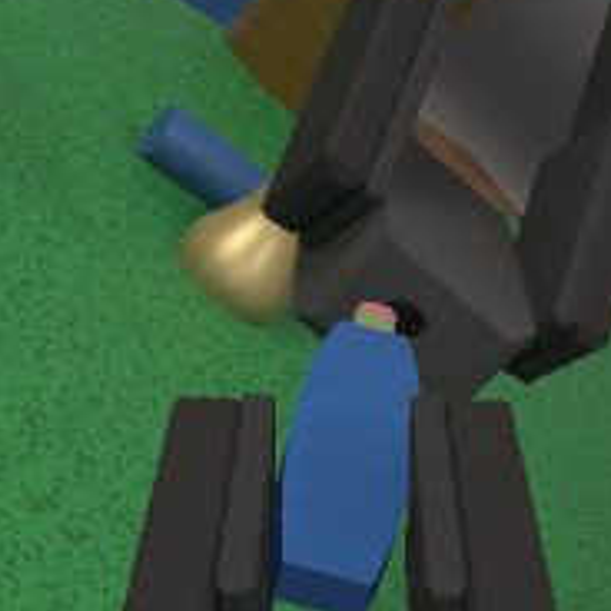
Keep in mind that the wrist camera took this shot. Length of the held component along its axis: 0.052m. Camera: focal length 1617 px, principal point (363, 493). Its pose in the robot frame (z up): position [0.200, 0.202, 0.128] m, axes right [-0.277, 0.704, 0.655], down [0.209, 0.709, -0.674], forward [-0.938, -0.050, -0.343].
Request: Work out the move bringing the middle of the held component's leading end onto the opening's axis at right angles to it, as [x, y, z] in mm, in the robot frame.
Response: [-1.1, 2.8, 0.6]
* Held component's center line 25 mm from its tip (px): (355, 422)

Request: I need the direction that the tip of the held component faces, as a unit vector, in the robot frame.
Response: [-0.96, -0.30, 0.02]
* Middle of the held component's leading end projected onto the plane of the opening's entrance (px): (375, 305)

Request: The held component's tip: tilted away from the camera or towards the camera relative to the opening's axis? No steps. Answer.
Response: Away

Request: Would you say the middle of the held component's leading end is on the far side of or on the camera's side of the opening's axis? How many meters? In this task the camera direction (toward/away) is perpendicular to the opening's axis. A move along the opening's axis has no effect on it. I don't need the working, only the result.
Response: 0.0015 m to the camera's side

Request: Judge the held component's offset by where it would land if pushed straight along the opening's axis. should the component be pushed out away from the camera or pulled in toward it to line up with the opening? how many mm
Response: pushed out away from the camera, 1.5 mm

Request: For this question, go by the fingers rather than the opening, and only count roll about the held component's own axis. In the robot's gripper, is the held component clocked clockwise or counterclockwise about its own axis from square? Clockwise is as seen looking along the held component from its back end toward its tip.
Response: Clockwise

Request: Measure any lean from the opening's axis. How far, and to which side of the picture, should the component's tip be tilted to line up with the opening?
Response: 4° to the left

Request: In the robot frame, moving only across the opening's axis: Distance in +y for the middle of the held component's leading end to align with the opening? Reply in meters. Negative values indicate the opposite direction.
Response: 0.0028

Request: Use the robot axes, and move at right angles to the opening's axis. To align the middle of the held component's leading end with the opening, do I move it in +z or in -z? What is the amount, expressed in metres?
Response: 0.0006 m +z

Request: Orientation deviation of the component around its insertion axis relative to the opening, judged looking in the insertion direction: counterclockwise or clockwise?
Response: counterclockwise

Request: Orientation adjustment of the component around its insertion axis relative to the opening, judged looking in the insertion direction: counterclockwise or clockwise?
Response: clockwise
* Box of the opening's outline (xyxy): [382, 300, 425, 340]
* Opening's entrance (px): (404, 320)
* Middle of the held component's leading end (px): (375, 316)
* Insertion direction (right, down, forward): [0.01, -0.46, 0.89]
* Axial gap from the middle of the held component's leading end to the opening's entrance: 0.0027 m
